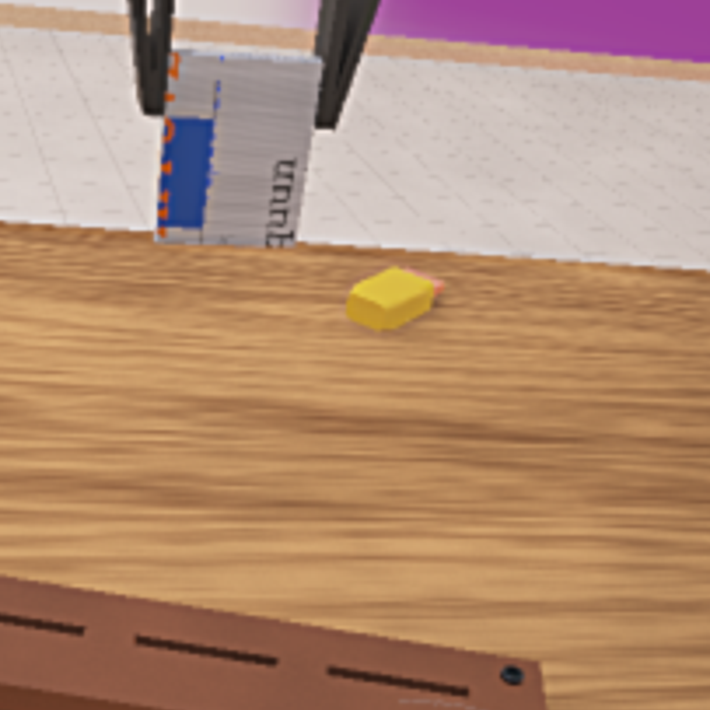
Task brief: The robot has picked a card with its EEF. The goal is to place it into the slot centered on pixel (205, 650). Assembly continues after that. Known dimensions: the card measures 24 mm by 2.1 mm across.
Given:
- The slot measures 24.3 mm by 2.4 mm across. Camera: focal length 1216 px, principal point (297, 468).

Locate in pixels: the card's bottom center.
(225, 243)
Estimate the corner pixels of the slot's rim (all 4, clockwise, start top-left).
(134, 634), (278, 657), (276, 667), (132, 644)
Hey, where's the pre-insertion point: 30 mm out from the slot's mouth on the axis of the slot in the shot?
(225, 501)
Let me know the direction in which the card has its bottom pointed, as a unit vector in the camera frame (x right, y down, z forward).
[-0.14, 0.79, 0.60]
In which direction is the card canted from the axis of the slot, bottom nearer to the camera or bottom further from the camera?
Further
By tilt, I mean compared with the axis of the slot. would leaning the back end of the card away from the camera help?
yes
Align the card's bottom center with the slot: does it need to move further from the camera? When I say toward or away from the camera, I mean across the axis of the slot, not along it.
No
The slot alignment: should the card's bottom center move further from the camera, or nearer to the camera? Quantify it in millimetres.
38 mm nearer
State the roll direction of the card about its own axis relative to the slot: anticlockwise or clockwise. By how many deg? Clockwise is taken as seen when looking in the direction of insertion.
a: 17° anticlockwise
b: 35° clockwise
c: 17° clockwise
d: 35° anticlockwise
a
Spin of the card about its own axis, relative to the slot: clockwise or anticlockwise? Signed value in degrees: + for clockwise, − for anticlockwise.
-17
